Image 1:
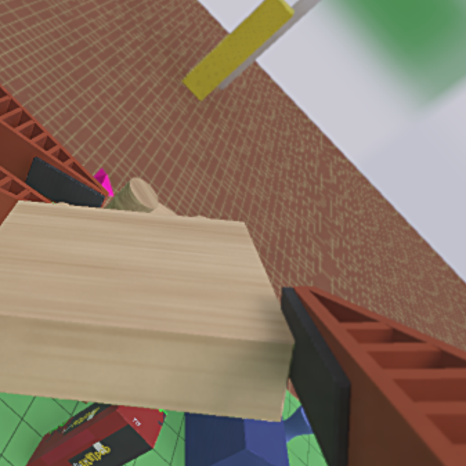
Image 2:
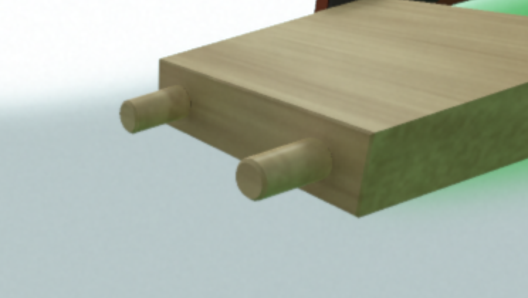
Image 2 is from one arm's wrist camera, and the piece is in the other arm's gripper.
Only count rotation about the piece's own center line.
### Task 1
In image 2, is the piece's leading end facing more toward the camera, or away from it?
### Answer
toward
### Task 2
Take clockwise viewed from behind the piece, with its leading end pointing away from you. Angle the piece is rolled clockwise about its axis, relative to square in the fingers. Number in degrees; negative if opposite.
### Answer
+7.3
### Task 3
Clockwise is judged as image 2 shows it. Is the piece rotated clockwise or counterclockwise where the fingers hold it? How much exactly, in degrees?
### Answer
7.3° counterclockwise
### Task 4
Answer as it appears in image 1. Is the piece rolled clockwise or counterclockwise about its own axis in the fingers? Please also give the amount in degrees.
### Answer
7.3° clockwise
